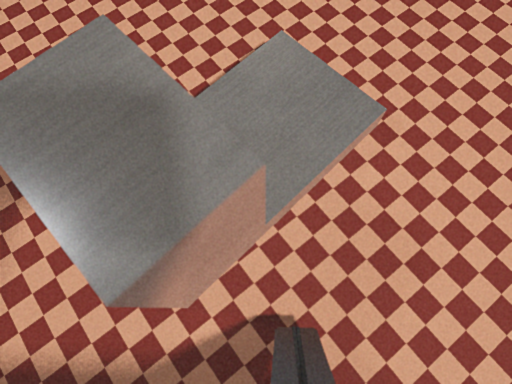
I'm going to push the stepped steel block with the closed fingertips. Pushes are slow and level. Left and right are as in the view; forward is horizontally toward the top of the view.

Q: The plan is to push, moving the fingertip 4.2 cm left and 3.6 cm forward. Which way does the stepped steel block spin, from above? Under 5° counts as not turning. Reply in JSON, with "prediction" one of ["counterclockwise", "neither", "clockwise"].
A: {"prediction": "clockwise"}

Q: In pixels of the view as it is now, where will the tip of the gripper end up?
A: (179, 227)
